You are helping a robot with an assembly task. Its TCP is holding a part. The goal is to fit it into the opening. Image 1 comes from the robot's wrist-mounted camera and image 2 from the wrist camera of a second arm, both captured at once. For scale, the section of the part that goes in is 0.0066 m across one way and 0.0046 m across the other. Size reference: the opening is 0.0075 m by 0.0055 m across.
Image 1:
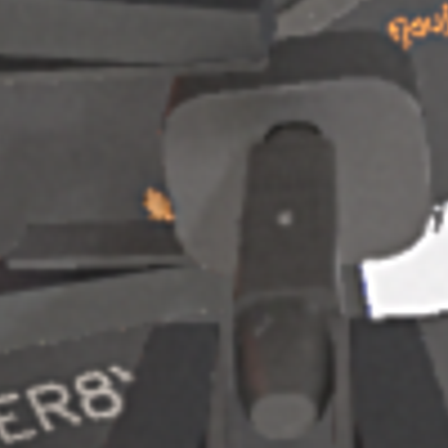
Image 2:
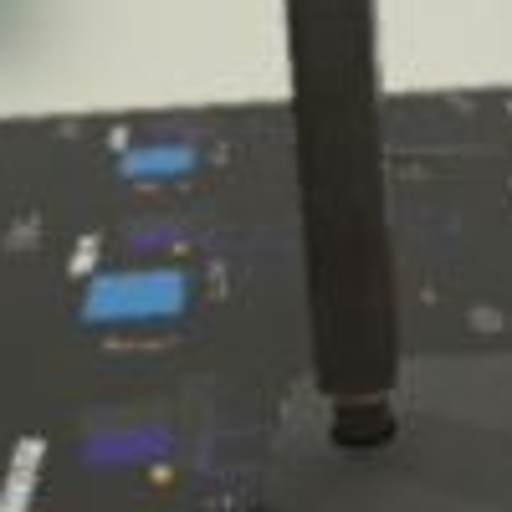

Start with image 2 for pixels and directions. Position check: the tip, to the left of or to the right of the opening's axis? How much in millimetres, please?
0.0 mm
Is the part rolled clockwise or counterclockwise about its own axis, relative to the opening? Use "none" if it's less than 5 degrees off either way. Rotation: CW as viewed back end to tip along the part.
none
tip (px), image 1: x=293, y=142
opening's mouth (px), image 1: x=293, y=141
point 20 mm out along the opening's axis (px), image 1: x=291, y=221
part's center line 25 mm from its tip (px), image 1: x=290, y=247
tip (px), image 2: x=363, y=425
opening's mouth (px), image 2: x=363, y=429
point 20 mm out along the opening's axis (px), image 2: x=346, y=203
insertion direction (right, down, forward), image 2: [0.03, 0.93, 0.36]
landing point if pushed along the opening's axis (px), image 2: x=363, y=429
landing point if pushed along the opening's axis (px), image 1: x=293, y=141
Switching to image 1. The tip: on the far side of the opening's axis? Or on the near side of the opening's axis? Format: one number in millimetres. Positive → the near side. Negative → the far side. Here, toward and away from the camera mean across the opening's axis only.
0.0
